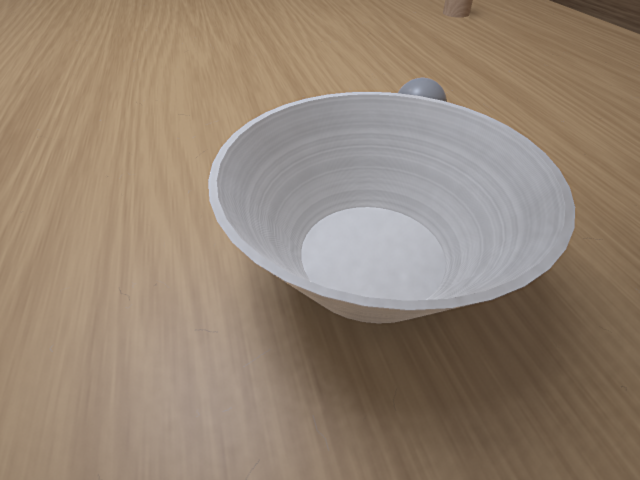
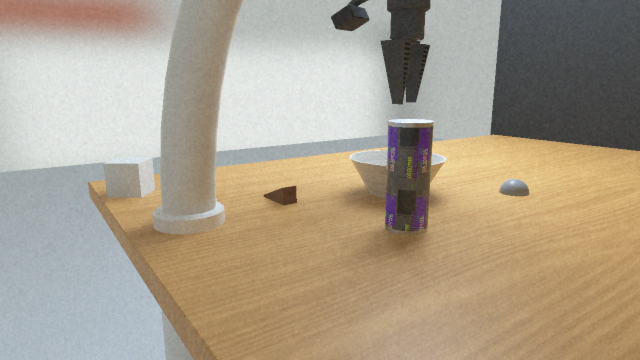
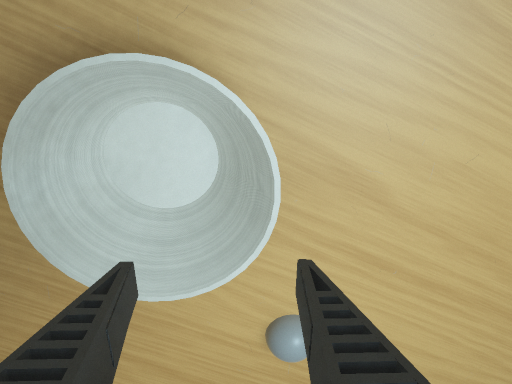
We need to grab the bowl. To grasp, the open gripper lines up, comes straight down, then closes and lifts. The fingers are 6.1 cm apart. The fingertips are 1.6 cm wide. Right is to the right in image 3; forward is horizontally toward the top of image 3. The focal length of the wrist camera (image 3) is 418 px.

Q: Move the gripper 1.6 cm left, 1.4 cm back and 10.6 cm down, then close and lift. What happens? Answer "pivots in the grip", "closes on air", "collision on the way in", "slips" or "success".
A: collision on the way in

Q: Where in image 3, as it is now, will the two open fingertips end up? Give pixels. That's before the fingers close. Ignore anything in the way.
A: (150, 188) and (248, 188)

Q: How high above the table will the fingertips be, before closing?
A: 3.7 cm

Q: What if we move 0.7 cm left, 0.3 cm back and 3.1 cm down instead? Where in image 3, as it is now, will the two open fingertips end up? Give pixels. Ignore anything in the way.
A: (137, 240) and (273, 239)

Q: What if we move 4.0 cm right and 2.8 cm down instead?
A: (240, 237) and (377, 235)

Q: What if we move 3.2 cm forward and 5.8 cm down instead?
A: (155, 146) and (284, 146)

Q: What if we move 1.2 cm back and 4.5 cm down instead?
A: (159, 239) and (284, 238)

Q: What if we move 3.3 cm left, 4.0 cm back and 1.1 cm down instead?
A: (76, 337) and (215, 335)

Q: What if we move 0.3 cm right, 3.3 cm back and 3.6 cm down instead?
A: (167, 286) and (291, 284)

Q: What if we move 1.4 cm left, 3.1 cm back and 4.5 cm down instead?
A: (135, 272) and (255, 270)

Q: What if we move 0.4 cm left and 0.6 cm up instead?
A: (122, 288) and (288, 286)
